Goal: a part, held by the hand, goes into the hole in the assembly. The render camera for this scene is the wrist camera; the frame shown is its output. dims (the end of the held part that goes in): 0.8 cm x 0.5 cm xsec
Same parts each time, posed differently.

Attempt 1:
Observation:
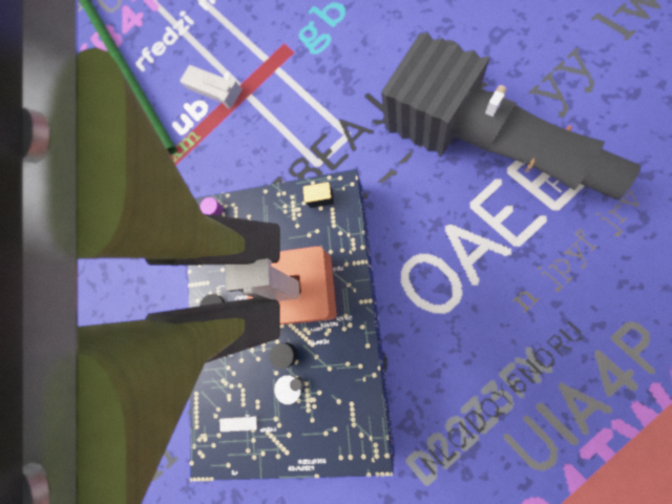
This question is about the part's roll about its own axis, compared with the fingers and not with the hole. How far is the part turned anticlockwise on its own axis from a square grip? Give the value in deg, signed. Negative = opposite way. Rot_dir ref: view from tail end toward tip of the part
8

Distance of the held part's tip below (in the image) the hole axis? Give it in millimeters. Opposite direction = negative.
1

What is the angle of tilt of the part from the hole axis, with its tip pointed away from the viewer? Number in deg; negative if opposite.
-1

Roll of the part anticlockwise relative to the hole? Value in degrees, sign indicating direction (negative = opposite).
0

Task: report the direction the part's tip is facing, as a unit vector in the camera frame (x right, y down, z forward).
[0.20, 0.24, 0.95]

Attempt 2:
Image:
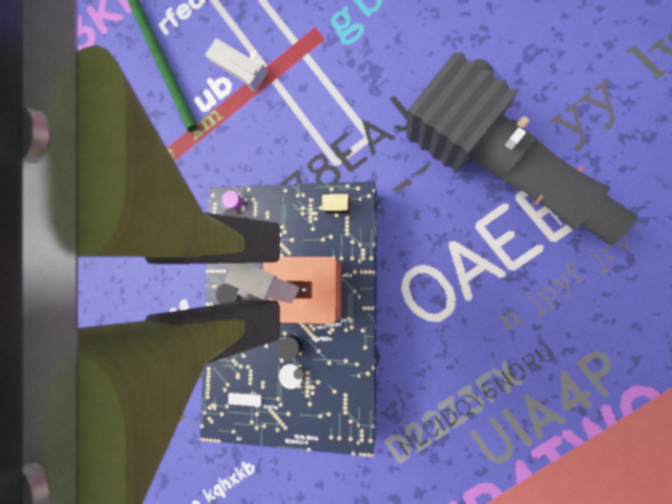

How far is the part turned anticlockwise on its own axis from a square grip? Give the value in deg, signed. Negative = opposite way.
-22

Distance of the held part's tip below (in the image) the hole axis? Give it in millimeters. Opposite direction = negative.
0

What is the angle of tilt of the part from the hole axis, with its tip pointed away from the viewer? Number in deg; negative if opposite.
1

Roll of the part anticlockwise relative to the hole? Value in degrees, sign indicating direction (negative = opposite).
-22

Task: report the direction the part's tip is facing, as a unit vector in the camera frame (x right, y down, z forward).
[0.15, 0.19, 0.97]
